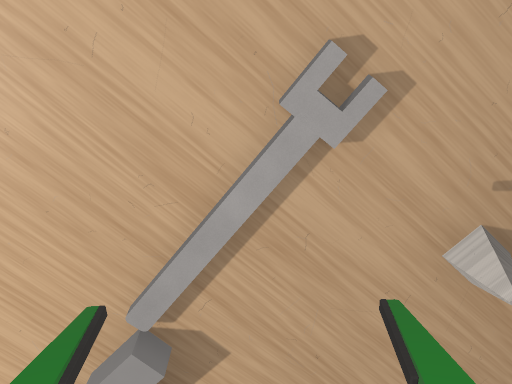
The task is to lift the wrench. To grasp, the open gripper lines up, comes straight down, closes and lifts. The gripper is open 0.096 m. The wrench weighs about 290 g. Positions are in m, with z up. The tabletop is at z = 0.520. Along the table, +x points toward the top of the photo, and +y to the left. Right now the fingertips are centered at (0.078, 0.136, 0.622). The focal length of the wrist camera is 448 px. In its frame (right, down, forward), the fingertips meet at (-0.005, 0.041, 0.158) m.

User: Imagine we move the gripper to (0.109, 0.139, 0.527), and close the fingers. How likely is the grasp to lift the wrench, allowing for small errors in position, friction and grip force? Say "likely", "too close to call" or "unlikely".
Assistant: unlikely

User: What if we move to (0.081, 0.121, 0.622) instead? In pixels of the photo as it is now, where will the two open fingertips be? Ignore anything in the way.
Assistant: (147, 303) and (422, 297)

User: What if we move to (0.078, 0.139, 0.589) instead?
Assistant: (123, 261) and (352, 255)
